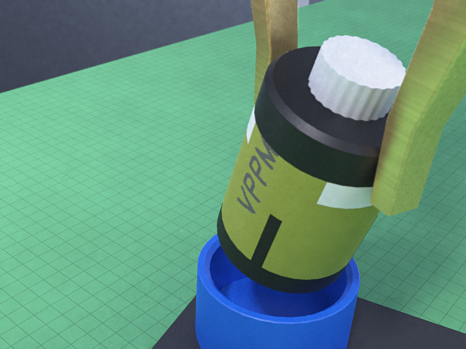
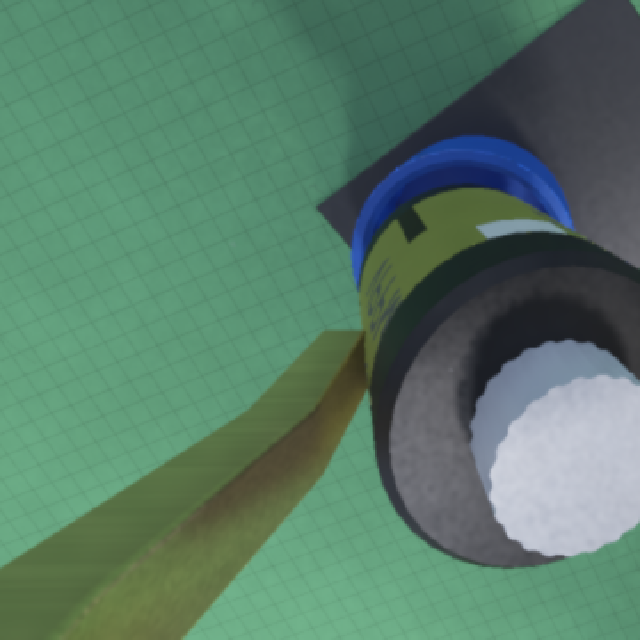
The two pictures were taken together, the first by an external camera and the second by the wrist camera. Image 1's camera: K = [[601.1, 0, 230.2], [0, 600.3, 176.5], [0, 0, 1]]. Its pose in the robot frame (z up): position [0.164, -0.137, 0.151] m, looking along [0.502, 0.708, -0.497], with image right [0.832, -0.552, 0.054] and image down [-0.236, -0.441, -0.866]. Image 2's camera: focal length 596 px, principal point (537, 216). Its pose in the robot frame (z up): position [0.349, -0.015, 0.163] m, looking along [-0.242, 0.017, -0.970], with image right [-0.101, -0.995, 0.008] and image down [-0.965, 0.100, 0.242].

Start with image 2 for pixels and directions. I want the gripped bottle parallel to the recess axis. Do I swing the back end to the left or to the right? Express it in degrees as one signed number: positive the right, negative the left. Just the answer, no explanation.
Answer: -16
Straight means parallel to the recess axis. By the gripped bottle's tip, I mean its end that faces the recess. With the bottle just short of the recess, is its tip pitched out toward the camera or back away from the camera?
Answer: Back away from the camera
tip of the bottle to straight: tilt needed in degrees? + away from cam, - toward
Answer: -8°
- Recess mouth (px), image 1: (278, 265)
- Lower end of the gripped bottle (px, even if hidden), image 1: (281, 238)
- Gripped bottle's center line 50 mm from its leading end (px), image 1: (323, 148)
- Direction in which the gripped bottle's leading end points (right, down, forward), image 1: [-0.23, 0.69, 0.69]
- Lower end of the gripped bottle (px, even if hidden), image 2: (462, 281)
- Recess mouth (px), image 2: (465, 262)
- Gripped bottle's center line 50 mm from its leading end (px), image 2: (513, 357)
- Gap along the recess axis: 14.0 mm
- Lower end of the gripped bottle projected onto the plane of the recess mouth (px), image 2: (467, 264)
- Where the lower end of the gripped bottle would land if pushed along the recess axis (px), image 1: (278, 266)
